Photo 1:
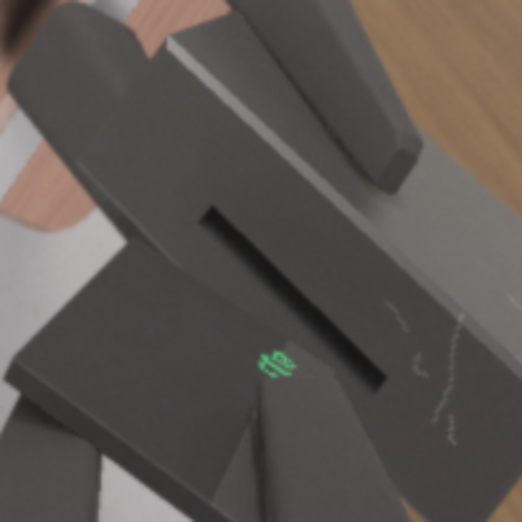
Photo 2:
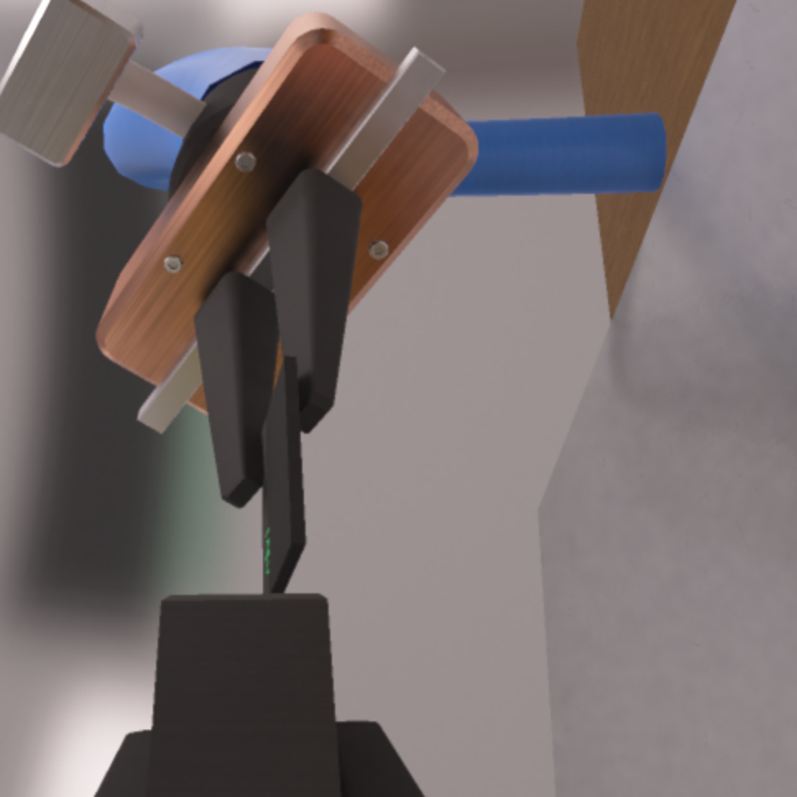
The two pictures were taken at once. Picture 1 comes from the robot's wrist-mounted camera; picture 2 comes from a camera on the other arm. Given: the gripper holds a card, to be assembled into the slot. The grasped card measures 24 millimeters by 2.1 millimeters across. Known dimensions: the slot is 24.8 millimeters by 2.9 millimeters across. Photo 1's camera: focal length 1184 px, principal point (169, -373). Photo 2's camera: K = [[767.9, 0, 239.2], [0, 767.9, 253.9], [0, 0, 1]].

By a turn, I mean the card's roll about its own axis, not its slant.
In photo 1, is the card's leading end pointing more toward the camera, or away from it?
Away
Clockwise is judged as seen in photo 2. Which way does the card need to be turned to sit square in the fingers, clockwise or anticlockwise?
Clockwise
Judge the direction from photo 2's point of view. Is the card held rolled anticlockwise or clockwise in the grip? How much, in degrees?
Anticlockwise, 27 degrees
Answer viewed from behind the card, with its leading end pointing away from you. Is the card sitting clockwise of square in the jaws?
Yes
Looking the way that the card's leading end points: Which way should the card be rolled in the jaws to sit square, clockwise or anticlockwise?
Anticlockwise
